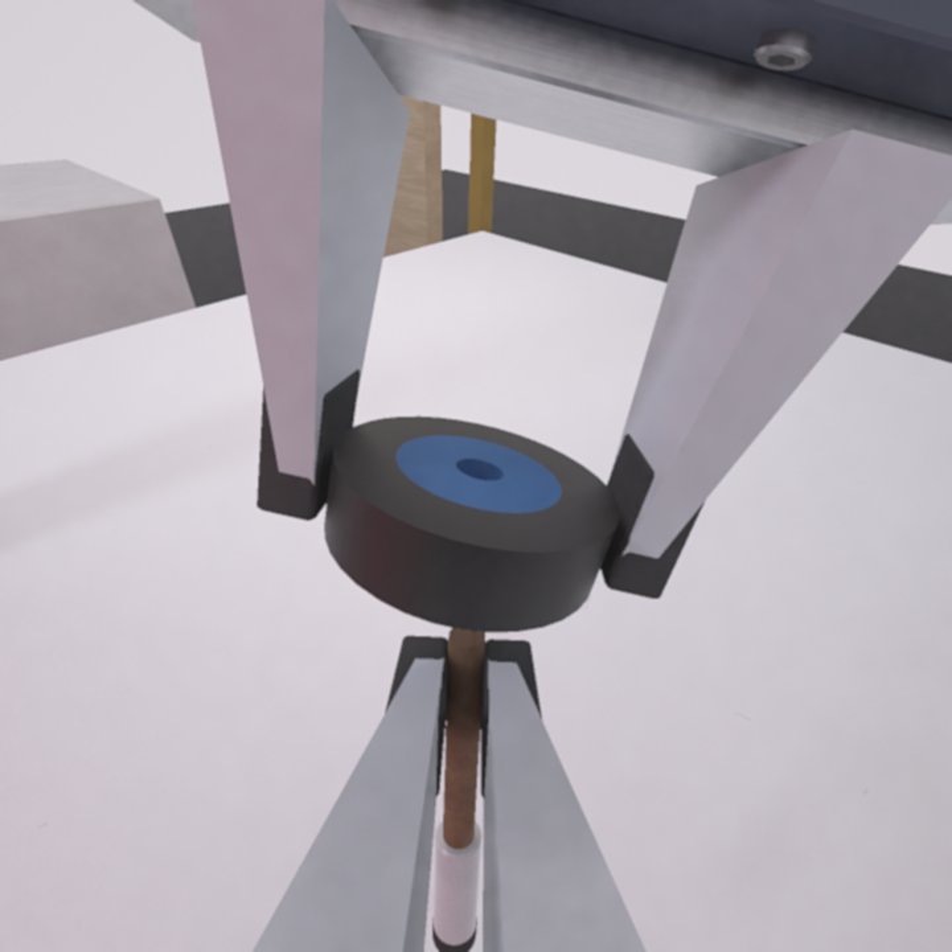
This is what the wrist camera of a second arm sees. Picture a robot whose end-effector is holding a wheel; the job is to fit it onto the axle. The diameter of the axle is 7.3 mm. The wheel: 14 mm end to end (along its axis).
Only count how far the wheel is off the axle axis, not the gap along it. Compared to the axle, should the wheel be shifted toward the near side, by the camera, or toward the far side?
Toward the far side, 3 mm.

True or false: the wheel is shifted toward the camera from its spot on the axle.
True

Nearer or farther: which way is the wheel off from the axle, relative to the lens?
Nearer

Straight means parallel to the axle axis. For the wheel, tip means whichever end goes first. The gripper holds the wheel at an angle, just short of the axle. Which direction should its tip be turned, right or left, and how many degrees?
Right, 10 degrees

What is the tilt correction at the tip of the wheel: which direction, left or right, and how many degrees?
Right, 10°

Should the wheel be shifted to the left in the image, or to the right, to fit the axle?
It should be shifted to the right.

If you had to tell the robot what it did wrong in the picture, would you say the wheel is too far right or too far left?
I'd say it's too far left.

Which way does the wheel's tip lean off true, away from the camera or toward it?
Away

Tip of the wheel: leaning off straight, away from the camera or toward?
Away

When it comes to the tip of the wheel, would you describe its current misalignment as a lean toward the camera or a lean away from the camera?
Away
